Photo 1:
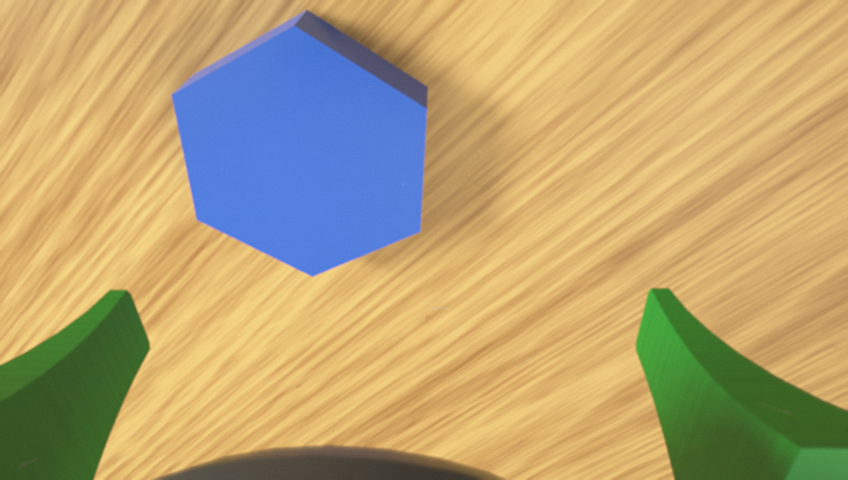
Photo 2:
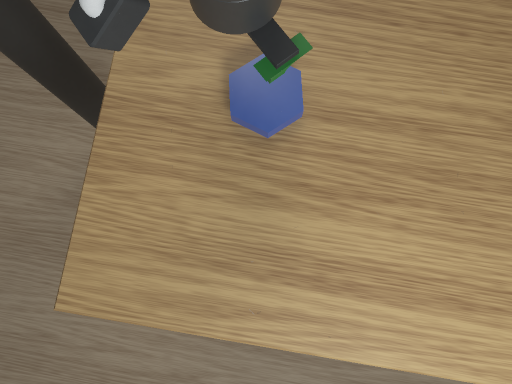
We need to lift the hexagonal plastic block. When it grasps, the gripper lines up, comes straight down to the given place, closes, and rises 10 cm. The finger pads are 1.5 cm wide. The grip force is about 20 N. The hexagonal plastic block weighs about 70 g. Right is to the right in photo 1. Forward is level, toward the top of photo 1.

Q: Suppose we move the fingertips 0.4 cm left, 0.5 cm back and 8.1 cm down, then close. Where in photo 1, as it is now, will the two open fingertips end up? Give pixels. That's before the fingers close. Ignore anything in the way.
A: (242, 156) and (547, 153)

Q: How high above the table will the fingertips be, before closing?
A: 0.9 cm

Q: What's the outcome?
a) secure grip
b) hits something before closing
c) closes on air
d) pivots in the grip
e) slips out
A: b

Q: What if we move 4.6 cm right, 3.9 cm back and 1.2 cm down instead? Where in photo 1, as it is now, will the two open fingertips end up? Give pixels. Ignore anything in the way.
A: (394, 408) and (787, 409)
